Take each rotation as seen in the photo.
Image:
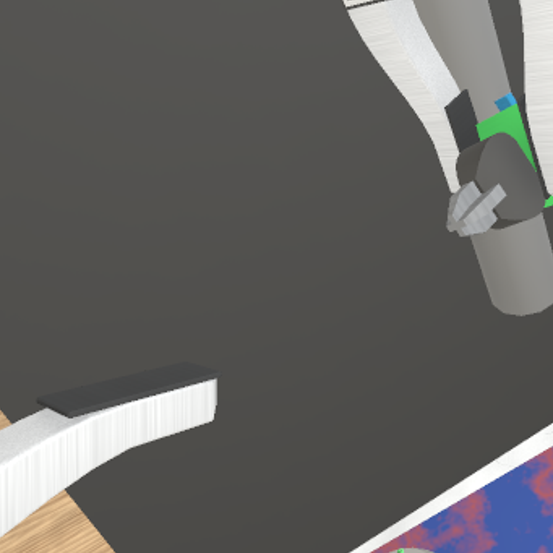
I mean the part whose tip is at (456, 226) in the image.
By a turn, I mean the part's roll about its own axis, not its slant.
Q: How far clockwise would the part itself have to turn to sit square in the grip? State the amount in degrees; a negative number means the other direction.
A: 21
